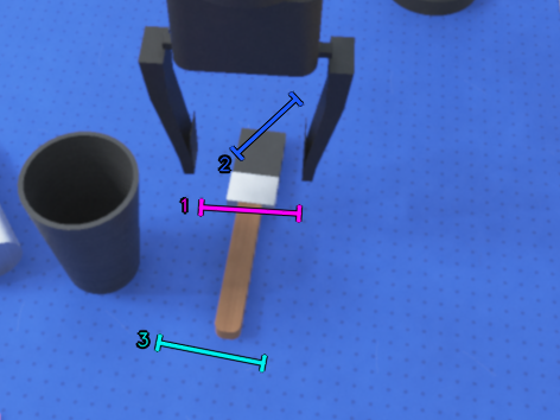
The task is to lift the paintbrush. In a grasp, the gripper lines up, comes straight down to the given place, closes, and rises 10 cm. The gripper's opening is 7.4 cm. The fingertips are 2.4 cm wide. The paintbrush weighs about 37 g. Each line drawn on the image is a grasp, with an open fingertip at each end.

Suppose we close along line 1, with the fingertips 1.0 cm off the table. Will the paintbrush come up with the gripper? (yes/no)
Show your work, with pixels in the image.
Open fingertips: (201, 207) and (299, 213)
Way in: clear.
The fingers overlap it by 0.3 cm from their tips.
Width at the pads: 3.6 cm
Once gripped, the pads press on it head-on.
Weight: about 37 g
Center of mass: (249, 212), 0.2 cm horizontally from the middle of where it's gripped
The pads can hold that.
Answer: yes
